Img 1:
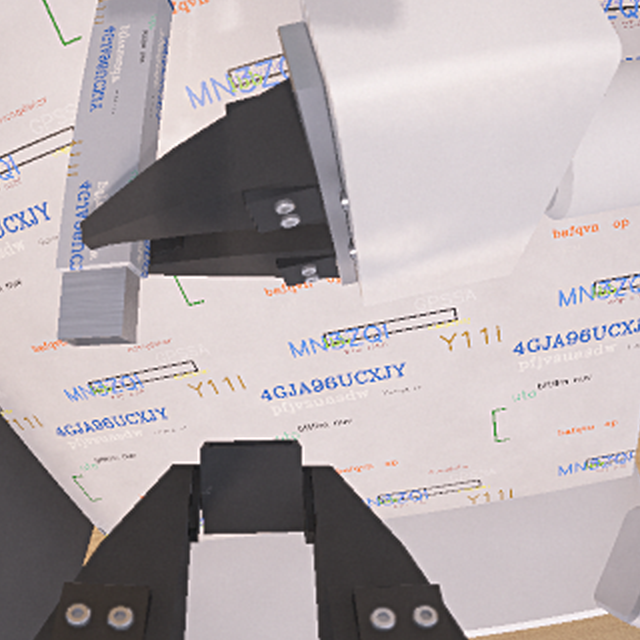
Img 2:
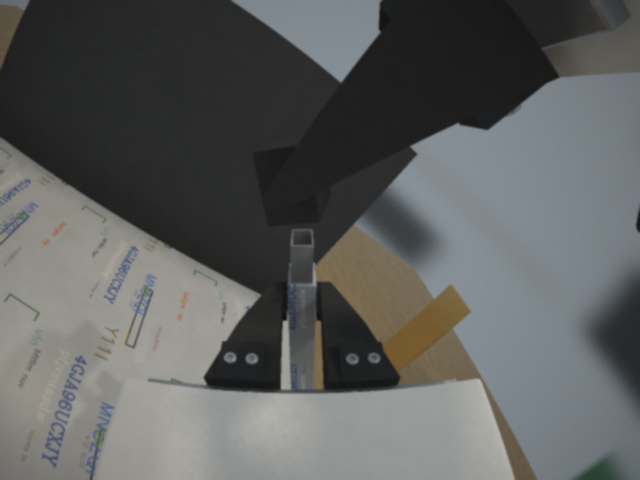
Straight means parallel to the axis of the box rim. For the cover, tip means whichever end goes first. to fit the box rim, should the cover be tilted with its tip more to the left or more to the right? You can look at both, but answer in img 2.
left
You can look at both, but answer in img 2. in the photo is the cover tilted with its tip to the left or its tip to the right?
right
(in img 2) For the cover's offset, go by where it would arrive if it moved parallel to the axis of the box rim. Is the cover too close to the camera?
Yes.
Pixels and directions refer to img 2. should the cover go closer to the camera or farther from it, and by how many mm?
farther from the camera, 44.5 mm
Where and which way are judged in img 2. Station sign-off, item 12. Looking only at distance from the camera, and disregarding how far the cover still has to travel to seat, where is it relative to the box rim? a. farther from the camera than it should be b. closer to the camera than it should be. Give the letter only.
b
